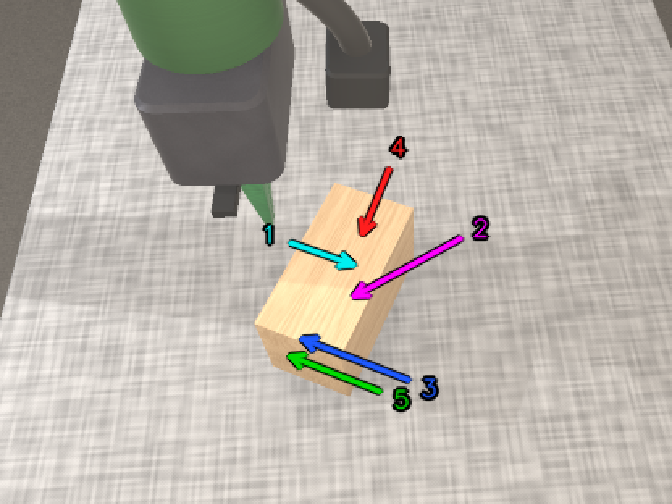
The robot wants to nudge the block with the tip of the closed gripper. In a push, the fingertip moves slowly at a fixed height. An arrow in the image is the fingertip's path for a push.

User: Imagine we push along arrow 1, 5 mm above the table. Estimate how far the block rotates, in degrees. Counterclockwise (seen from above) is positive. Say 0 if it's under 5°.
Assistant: -23
